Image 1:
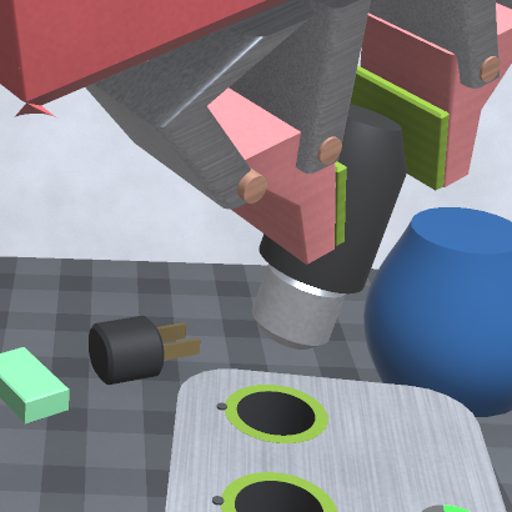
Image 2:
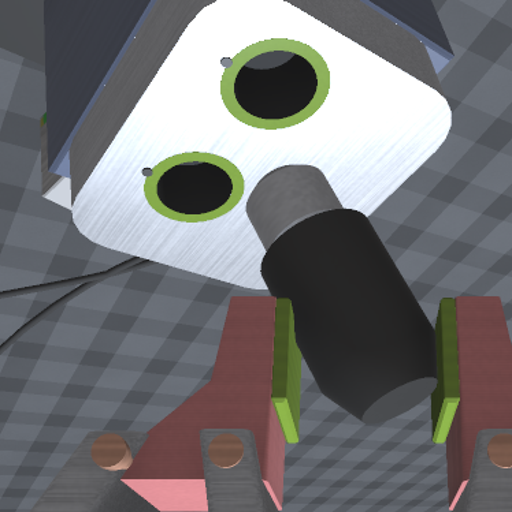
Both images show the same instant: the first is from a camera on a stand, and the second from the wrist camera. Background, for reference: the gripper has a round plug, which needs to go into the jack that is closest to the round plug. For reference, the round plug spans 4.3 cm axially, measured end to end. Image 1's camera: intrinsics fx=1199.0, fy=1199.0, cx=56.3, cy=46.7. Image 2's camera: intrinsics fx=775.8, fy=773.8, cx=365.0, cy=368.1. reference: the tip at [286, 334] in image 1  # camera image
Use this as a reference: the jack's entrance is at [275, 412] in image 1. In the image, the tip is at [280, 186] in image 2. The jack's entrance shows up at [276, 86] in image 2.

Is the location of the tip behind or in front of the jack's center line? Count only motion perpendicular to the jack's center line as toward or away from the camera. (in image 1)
in front
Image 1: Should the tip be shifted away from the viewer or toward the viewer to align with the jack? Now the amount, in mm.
5 mm away
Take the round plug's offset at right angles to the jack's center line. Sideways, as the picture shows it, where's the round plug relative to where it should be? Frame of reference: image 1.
Too far right
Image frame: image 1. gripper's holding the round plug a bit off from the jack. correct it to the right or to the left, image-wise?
to the left
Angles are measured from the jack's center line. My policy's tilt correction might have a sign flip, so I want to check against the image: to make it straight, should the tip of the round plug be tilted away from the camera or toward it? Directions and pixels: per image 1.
The tip should be tilted away from the camera.
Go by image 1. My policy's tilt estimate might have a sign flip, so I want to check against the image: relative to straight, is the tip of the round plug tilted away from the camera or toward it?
The tip is tilted toward the camera.
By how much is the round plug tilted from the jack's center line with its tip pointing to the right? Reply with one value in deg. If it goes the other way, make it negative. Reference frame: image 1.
-14
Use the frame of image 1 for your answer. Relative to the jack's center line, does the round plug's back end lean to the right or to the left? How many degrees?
14° right
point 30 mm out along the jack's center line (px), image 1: [286, 270]
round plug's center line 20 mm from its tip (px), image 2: [332, 279]
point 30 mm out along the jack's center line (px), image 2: [306, 214]
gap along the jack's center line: 20 mm
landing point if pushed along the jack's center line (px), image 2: [263, 107]
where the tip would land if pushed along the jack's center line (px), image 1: [279, 428]
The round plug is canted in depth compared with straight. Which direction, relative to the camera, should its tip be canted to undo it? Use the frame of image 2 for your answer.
Away from the camera
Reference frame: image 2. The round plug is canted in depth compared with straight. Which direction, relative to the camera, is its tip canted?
Toward the camera
